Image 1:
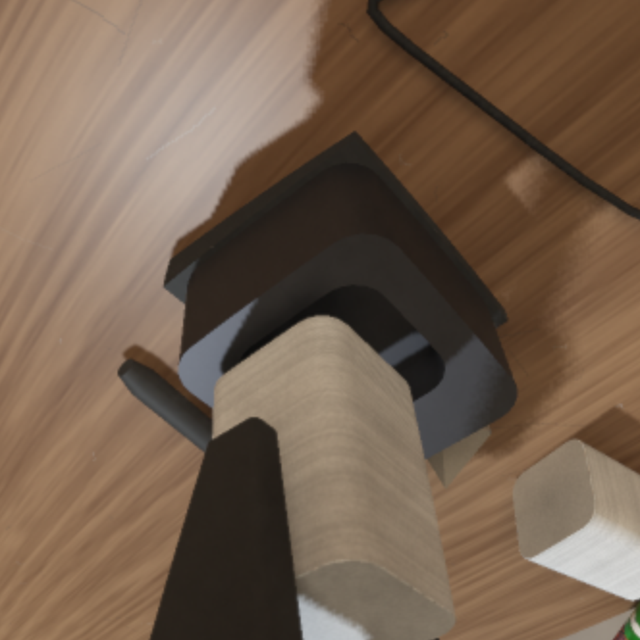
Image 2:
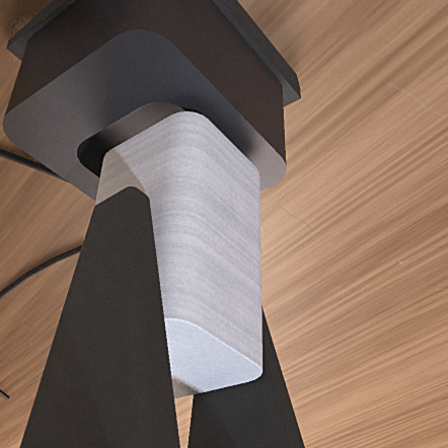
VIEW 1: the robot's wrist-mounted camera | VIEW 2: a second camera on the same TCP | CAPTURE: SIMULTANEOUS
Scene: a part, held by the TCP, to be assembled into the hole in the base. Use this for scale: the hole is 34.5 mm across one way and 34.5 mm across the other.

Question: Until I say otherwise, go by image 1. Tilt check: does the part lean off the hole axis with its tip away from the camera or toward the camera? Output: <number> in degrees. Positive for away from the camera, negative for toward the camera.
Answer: -1.2
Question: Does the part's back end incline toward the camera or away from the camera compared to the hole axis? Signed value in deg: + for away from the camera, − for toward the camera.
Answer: 1.2
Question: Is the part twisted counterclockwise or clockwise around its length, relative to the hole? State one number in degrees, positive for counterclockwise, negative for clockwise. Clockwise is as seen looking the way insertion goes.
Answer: 0.0
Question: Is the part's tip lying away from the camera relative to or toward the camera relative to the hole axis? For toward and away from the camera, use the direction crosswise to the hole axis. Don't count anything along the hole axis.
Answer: away
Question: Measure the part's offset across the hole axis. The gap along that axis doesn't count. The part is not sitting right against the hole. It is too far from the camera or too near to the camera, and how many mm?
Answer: Too far from the camera, by 2 mm.
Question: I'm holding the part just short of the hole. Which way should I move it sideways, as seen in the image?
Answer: Right.
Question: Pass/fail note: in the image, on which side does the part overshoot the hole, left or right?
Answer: Left
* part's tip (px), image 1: (313, 392)
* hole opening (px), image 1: (343, 370)
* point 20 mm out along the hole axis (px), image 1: (353, 441)
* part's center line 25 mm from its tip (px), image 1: (322, 489)
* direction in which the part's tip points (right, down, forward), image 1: [-0.07, -0.78, 0.62]
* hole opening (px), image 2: (158, 162)
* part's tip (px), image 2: (181, 169)
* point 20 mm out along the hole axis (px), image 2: (151, 225)
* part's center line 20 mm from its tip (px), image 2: (176, 233)
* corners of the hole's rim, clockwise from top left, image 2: (64, 152), (165, 91), (250, 173), (152, 217)
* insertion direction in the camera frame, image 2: [0.06, -0.83, 0.56]
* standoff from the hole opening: 4 mm
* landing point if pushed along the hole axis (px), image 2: (182, 158)
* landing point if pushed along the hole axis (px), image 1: (312, 379)
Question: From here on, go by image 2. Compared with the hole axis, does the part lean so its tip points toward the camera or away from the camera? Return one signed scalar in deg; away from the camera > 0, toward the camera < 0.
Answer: 1.2
